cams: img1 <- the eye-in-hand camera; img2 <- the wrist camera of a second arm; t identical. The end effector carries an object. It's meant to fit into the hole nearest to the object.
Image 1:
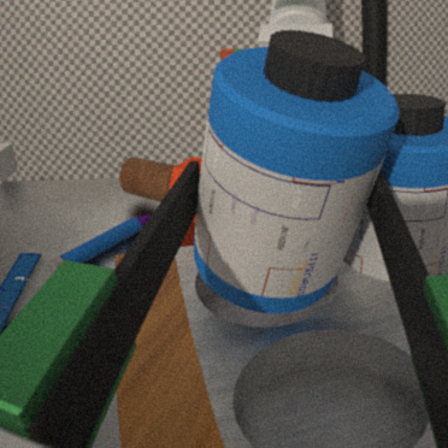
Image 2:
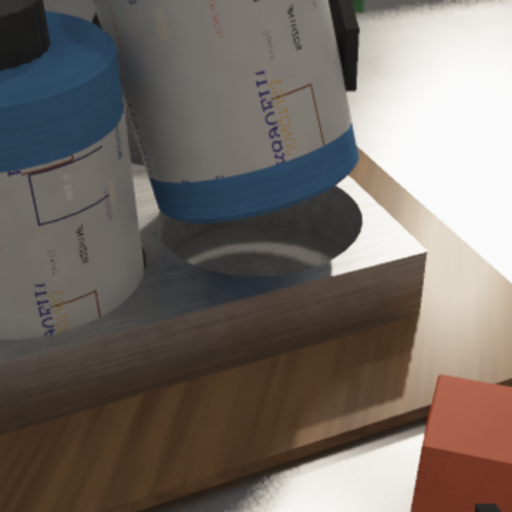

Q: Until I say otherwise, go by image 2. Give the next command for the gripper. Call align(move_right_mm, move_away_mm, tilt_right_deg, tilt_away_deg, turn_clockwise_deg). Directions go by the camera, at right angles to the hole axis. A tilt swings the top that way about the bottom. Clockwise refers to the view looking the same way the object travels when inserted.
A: align(0.0, 0.1, 13, -12, 0)
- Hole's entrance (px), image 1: (266, 278)
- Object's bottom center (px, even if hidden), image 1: (265, 257)
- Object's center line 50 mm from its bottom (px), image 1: (287, 169)
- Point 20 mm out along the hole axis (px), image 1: (264, 242)
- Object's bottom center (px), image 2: (259, 184)
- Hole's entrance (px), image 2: (259, 217)
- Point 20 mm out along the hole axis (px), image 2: (258, 160)
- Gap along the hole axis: 11.7 mm
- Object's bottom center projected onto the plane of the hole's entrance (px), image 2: (259, 217)
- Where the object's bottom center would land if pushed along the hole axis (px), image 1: (266, 278)
